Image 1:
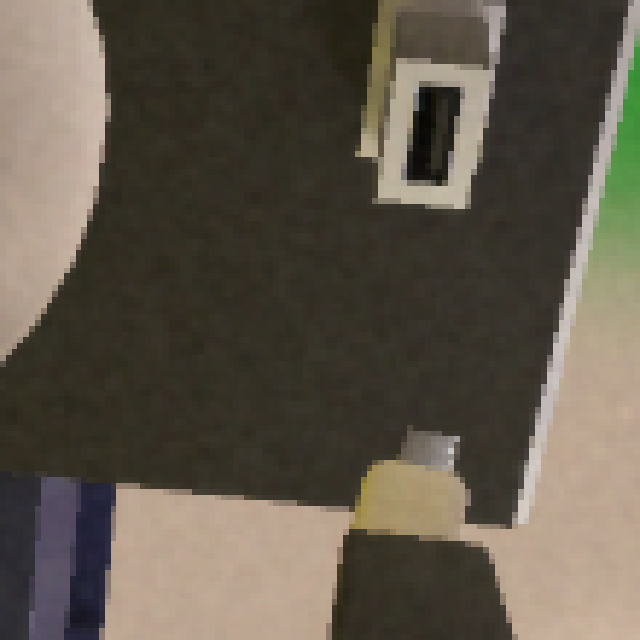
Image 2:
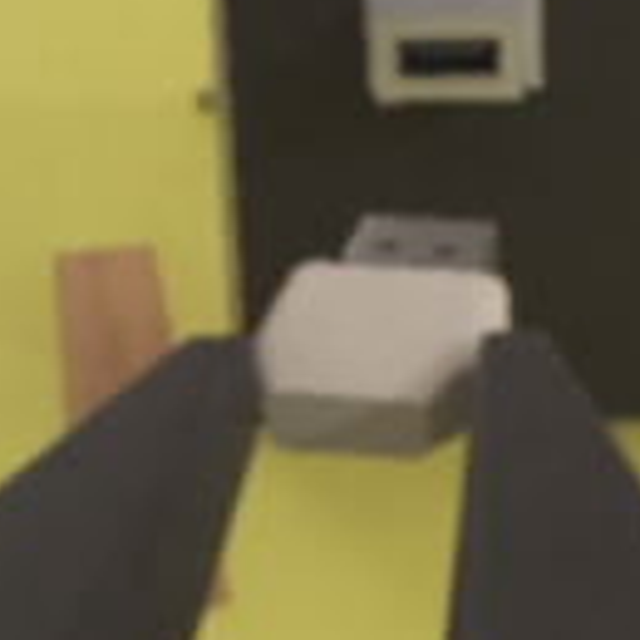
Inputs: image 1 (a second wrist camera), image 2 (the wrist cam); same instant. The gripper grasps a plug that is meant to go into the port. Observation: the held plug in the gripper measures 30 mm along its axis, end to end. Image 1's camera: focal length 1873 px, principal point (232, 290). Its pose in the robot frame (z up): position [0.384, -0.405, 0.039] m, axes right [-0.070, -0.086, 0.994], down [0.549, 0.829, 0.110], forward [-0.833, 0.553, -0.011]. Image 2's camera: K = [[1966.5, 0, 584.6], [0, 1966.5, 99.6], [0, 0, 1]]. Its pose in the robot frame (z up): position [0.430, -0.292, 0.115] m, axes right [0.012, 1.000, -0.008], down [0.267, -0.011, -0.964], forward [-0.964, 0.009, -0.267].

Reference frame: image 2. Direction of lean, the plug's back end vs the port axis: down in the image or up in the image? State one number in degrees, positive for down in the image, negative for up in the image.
9.1
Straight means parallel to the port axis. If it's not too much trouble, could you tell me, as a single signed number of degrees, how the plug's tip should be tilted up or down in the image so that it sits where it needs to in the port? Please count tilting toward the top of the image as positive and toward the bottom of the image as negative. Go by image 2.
-9.1°
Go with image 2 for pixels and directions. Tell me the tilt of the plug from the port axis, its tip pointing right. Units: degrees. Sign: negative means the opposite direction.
9.4
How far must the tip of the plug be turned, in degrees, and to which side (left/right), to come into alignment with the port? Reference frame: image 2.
9.4 degrees, left
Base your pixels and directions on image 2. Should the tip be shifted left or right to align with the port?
Left
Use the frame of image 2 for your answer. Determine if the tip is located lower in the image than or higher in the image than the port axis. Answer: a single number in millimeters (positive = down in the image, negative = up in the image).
2
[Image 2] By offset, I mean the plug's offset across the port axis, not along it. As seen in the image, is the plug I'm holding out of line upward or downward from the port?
downward
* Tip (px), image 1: (421, 493)
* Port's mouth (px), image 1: (432, 135)
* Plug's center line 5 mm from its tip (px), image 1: (414, 522)
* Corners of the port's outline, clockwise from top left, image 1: (418, 84), (462, 88), (446, 185), (403, 181)
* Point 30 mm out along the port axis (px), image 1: (438, 283)
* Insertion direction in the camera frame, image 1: [0.07, -0.55, 0.83]
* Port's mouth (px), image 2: (448, 58)
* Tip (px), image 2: (432, 240)
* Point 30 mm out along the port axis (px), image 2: (432, 127)
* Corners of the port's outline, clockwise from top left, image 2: (396, 39), (498, 38), (499, 76), (397, 77)
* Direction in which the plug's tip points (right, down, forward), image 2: [0.15, -0.41, 0.90]
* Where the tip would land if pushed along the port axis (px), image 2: (464, 72)
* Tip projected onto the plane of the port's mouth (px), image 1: (413, 148)
